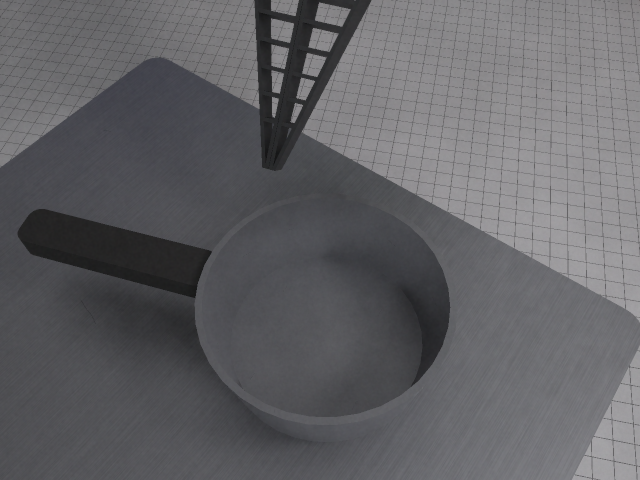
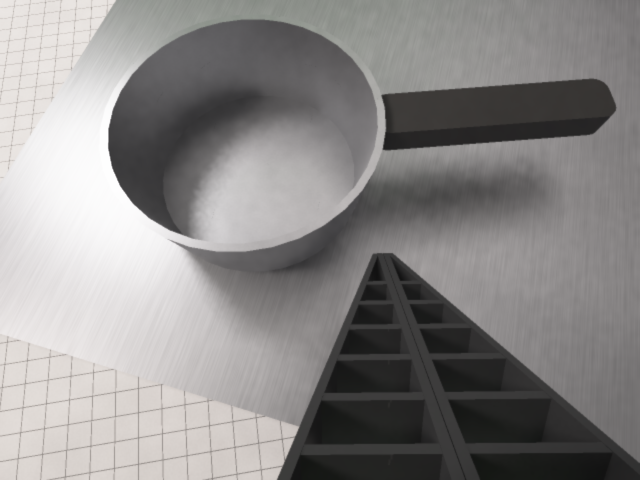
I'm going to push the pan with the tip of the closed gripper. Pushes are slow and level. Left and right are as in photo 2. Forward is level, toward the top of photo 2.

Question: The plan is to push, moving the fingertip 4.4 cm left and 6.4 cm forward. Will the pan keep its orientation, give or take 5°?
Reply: Yes
